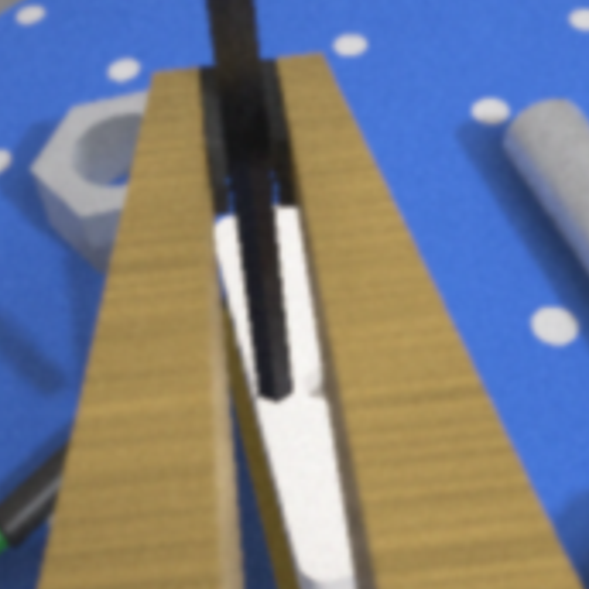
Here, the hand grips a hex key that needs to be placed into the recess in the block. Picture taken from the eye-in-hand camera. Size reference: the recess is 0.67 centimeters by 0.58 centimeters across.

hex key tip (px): (275, 388)
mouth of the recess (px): (323, 382)
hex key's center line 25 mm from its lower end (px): (260, 262)
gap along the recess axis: 10.3 mm
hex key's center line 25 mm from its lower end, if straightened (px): (253, 275)
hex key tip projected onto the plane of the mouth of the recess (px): (283, 428)
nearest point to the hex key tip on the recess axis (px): (317, 342)

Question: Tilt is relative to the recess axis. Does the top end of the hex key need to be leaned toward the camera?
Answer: Yes

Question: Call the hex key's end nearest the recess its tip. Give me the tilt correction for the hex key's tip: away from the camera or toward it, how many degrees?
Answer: Away from the camera, 5°

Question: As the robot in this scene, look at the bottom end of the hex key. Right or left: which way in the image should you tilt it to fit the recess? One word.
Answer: right

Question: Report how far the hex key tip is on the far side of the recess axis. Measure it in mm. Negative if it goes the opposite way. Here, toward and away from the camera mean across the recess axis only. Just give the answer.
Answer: -6.5

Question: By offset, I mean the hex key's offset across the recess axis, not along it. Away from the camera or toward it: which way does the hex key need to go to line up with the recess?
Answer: away

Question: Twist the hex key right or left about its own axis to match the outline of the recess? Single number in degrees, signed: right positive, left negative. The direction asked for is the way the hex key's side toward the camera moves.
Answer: 8
